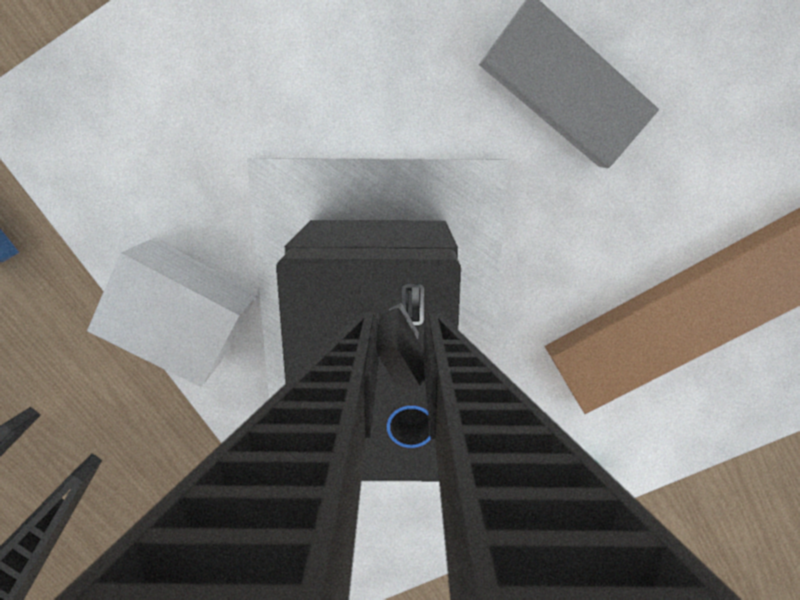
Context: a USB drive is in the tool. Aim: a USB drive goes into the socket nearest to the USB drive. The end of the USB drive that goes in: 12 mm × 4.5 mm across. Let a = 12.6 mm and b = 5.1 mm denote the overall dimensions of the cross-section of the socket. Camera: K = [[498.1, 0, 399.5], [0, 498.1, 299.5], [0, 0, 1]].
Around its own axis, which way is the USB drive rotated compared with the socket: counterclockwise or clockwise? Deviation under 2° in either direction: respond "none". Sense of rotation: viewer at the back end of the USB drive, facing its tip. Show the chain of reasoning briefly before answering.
Across its tip, its midline runs from (398, 323) to (410, 317)
Matched to the socket, that would run from (397, 320) to (410, 320)
So it's rolled about 29° counterclockwise
So: counterclockwise
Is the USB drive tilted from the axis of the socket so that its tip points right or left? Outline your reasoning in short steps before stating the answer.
Tip at (404, 320)
30 mm back along its center line: (400, 360)
If it were straight, that would be at (404, 361)
The difference has a component of 4.5 px left
At about 3.66 px/mm, that's 4.5 / 3.66 = 1.2 mm
Its back end leans asin(1.2 / 30) = 2° that way, so its tip points right
So: right
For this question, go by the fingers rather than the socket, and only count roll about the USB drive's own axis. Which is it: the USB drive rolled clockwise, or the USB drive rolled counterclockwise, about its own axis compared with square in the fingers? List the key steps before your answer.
Across its tip, its midline runs from (398, 323) to (410, 317)
Square in the fingers, that would run from (397, 320) to (410, 320)
So it's rolled about 29° counterclockwise
So: counterclockwise
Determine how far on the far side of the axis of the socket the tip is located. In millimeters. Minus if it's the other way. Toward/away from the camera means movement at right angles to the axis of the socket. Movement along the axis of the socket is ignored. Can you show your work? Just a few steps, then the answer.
Tip at (404, 320), socket at (412, 304)
Gap along the axis ≈ 9.0 mm
Pushed straight in, it lands at (404, 311)
Its miss has a component of 6.1 px away from the camera
Scale that way ≈ 2.71 px/mm
Offset = 6.1 / 2.71 = 2.3 mm
So: 2.3
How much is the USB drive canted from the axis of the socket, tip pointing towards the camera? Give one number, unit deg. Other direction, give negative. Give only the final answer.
0
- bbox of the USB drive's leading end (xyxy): [389, 302, 418, 338]
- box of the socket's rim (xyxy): [405, 287, 420, 321]
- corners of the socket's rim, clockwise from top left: (405, 287), (420, 287), (419, 321), (405, 321)
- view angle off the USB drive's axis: 21°
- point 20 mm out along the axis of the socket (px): (414, 326)
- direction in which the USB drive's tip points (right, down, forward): [0.05, -0.33, 0.94]
